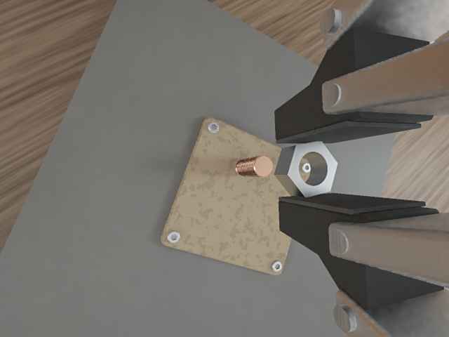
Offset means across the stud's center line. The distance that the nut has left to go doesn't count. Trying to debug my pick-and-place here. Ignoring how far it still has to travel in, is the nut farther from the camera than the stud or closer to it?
Closer

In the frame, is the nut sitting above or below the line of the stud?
Below

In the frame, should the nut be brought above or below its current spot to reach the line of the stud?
Above
